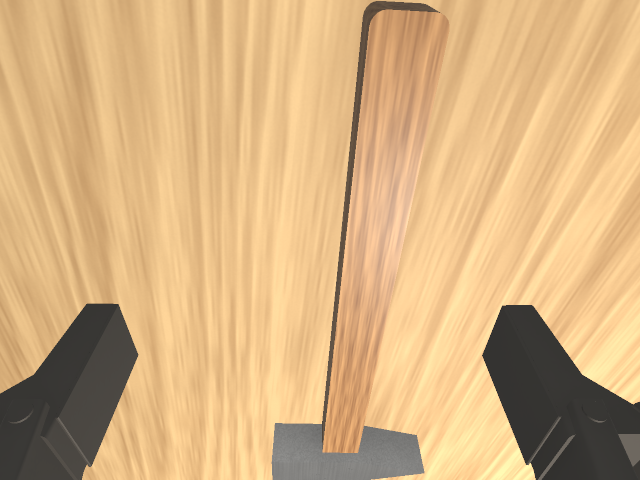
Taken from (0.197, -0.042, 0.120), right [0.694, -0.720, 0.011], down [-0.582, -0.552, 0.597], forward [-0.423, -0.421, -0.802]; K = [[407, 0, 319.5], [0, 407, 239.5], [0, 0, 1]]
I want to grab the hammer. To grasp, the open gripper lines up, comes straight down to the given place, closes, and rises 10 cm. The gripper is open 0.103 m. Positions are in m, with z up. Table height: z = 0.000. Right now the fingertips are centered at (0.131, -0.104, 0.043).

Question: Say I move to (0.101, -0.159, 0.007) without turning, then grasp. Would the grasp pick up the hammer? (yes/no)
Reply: yes
